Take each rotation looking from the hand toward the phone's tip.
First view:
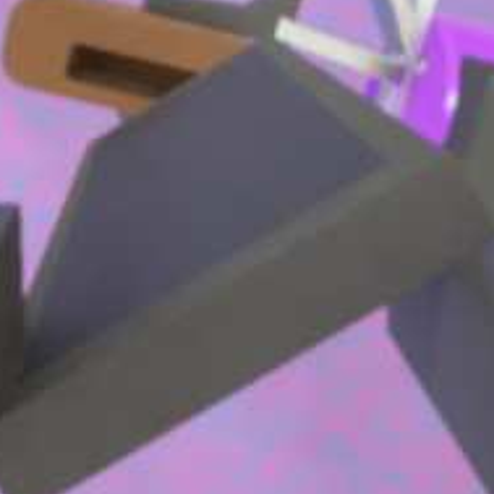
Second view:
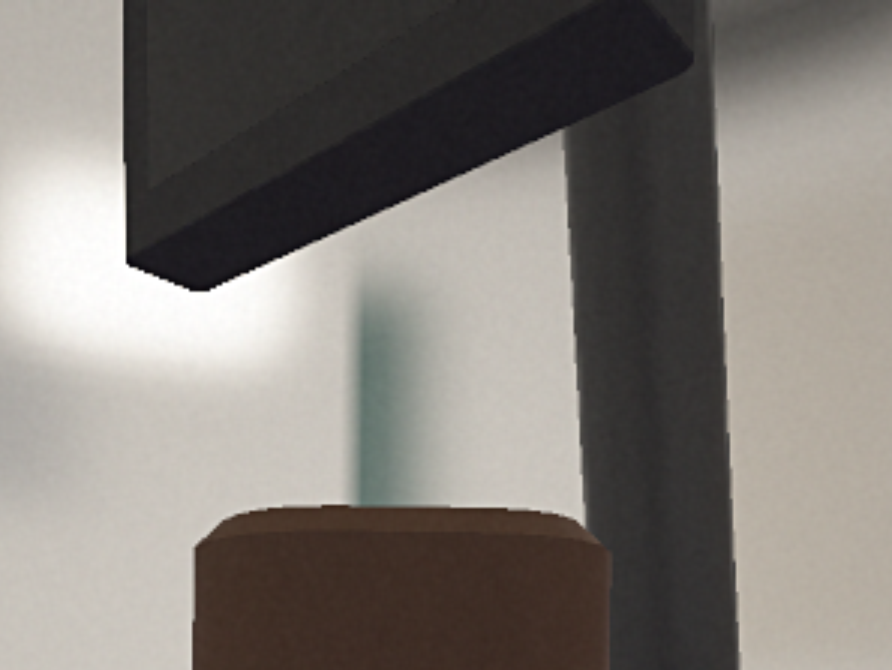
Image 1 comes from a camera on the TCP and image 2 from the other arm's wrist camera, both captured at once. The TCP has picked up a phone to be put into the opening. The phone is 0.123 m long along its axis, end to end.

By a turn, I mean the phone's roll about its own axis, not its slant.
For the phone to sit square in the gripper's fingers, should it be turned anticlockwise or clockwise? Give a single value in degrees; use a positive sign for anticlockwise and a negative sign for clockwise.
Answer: -31

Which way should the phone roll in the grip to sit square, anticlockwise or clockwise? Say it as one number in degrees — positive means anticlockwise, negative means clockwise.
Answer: -31

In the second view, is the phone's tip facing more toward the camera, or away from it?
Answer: toward

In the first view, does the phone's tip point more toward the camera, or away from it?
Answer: away
